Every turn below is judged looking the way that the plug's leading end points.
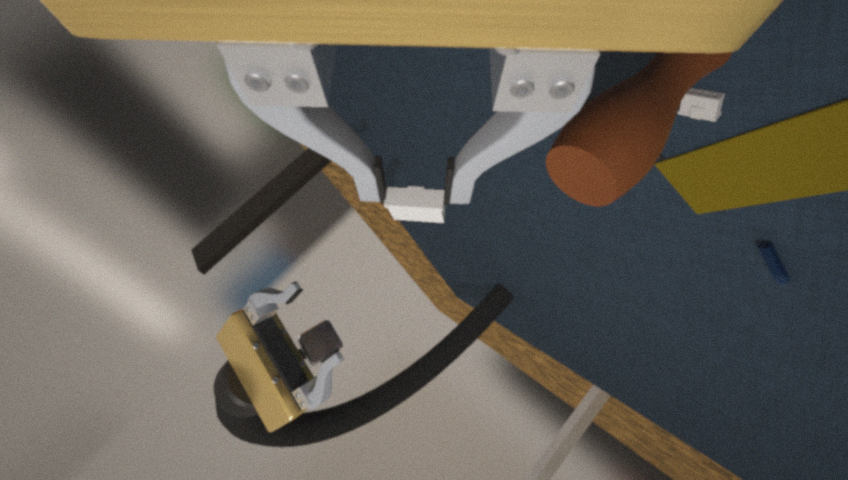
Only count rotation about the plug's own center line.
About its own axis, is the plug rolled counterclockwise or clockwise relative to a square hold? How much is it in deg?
clockwise, 6°
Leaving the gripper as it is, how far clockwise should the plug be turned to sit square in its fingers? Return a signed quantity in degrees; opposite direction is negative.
-6
